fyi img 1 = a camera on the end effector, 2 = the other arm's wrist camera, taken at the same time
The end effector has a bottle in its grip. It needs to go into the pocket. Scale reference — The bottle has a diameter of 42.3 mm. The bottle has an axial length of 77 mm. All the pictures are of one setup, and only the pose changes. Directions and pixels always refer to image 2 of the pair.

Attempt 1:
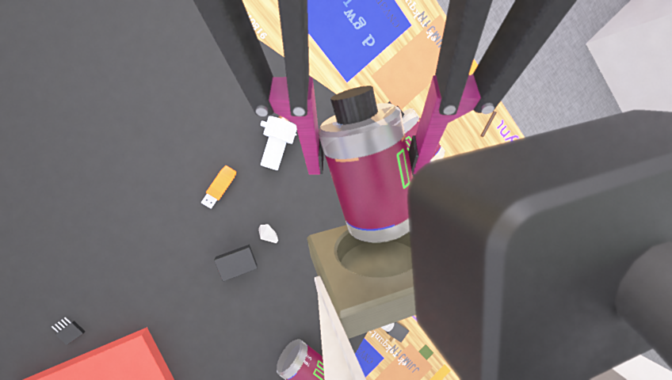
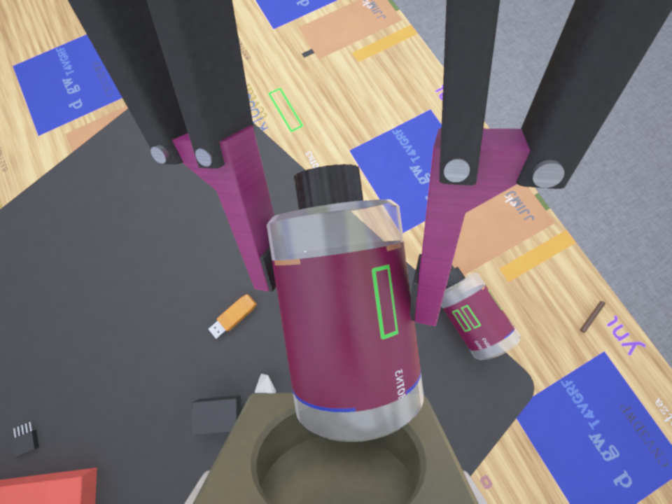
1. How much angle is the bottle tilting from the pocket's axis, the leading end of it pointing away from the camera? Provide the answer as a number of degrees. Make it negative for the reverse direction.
-2

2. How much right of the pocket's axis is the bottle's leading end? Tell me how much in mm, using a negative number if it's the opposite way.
6.8
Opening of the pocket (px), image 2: (338, 446)
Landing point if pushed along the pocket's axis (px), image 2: (359, 428)

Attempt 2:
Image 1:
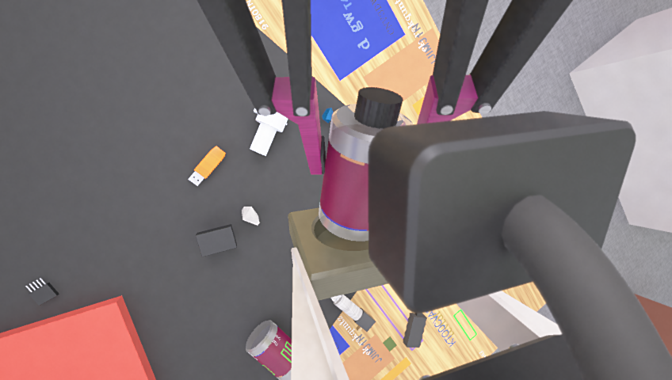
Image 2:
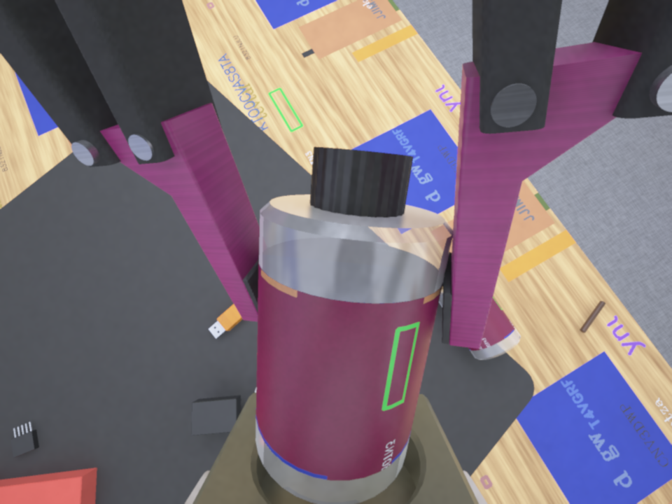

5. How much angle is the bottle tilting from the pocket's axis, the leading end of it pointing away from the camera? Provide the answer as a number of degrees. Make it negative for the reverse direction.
12

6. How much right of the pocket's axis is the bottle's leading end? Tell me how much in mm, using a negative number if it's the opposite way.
-2.1
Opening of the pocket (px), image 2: (338, 446)
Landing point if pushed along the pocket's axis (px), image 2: (331, 461)

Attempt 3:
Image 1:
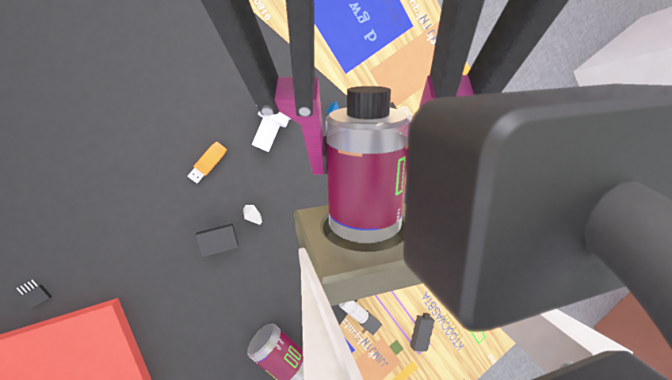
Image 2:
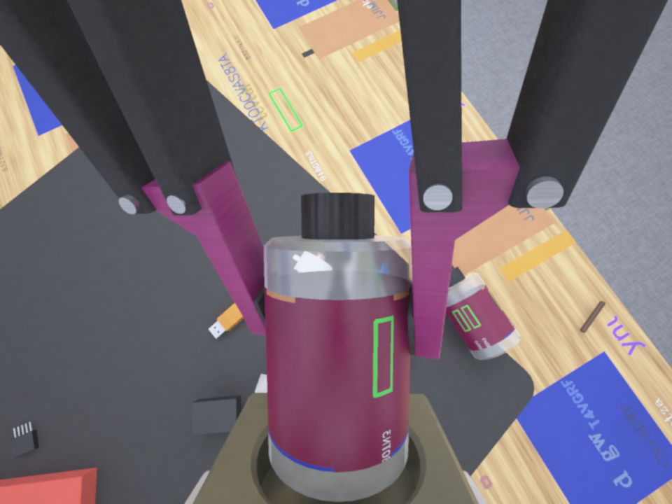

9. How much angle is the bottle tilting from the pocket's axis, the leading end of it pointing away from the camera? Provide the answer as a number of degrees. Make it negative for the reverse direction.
0

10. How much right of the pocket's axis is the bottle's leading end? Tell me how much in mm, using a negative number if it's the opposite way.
0.0
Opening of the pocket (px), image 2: (338, 446)
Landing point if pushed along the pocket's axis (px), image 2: (338, 446)

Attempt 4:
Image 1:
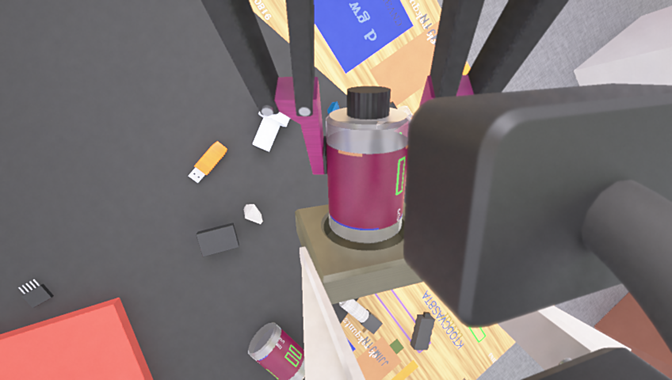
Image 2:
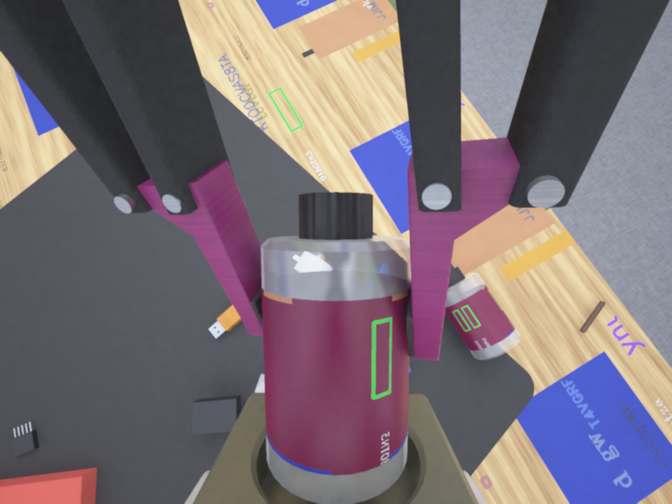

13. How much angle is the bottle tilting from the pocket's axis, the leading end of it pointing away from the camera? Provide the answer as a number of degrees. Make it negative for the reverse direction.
0

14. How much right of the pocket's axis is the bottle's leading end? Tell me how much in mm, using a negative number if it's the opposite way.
-0.5
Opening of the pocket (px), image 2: (338, 446)
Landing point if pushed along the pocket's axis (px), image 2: (336, 448)

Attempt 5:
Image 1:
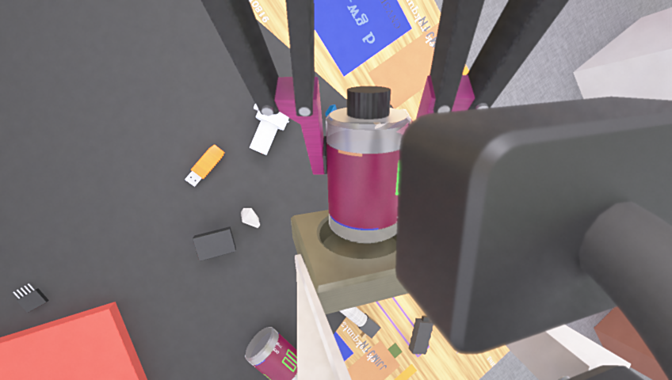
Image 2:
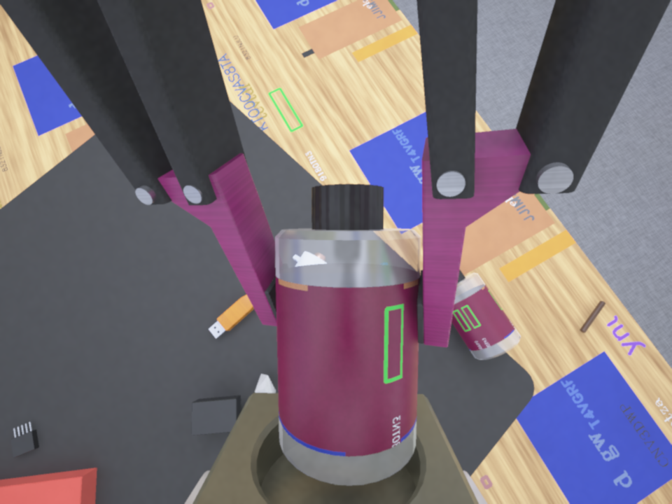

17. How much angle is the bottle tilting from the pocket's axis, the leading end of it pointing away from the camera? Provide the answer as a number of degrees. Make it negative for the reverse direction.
0

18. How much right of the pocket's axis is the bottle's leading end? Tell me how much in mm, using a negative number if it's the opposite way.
2.8
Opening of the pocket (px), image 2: (338, 446)
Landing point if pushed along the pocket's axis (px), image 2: (347, 441)
